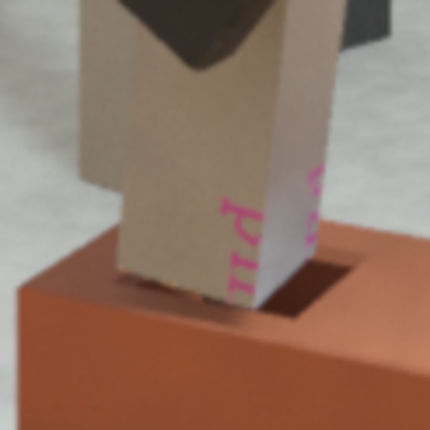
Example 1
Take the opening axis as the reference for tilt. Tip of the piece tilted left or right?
Left
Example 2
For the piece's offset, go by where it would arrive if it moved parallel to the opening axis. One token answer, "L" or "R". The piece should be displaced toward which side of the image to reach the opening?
R
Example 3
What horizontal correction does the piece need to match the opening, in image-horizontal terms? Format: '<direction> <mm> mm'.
right 3 mm
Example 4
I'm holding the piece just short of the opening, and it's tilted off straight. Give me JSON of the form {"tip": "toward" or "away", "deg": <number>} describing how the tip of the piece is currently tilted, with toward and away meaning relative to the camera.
{"tip": "away", "deg": 6}
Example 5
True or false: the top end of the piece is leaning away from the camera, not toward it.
False
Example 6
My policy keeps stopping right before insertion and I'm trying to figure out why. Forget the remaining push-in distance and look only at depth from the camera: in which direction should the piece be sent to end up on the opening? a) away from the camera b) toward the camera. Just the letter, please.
a
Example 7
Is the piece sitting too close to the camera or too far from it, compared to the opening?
Too close
